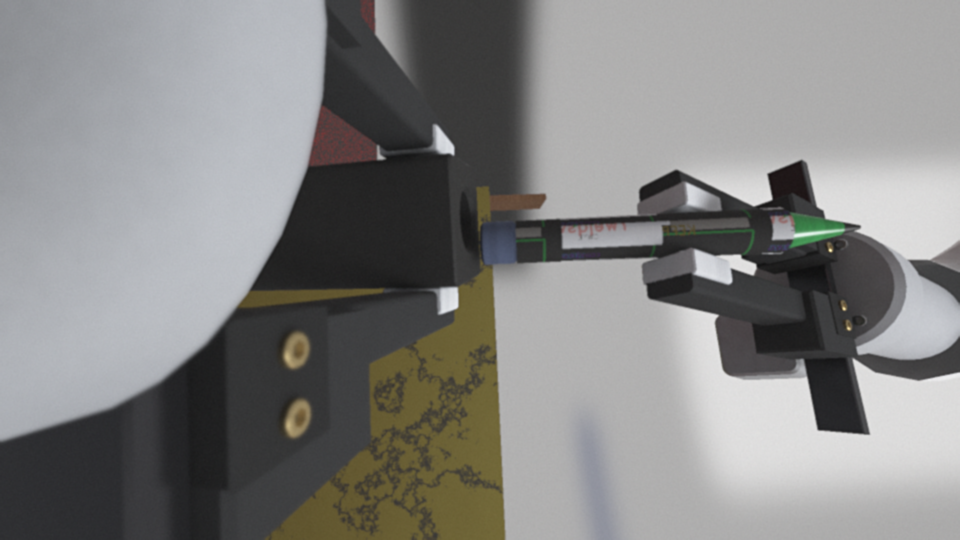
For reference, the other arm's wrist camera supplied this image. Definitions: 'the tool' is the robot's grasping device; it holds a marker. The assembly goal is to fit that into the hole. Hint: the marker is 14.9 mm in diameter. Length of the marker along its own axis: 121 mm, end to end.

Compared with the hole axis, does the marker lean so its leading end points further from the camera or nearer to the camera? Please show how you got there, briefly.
If it were straight, the marker would be seen about 78° from end-on
It's seen about 84° from end-on
Its rear end leans 84 - 78 = 6° further from the camera, so its leading end points nearer to the camera
Final answer: nearer
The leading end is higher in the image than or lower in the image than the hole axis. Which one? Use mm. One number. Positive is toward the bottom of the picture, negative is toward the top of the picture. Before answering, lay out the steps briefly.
Leading end at x=481, y=243, hole at x=468, y=220
Gap along the axis ≈ 2.5 mm
Pushed straight in, it lands at x=474, y=244
Its miss has a component of 24.1 px toward the bottom of the picture
Scale that way ≈ 2.94 px/mm
Offset = 24.1 / 2.94 = 8.2 mm
Final answer: +8.2
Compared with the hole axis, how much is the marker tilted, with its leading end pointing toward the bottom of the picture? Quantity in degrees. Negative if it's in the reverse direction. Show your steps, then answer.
Leading end at x=481, y=243
50 mm back along its center line: x=628, y=237
If it were straight, that would be at x=632, y=237
The difference has a component of 0.3 px toward the bottom of the picture
At about 3.03 px/mm, that's 0.3 / 3.03 = 0.1 mm
Its rear end leans asin(0.1 / 50) = 0° that way
Final answer: 0
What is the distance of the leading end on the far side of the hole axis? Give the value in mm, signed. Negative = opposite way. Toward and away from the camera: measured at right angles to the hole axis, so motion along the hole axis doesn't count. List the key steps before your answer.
Leading end at x=481, y=243, hole at x=468, y=220
Gap along the axis ≈ 2.5 mm
Pushed straight in, it lands at x=474, y=244
Its miss has a component of 5.2 px further from the camera
Scale that way ≈ 0.67 px/mm
Offset = 5.2 / 0.67 = 7.8 mm
Final answer: +7.8
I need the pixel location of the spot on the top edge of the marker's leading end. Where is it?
x=480, y=225
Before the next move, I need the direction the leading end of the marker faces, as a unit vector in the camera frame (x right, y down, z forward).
[-0.99, 0.04, 0.10]
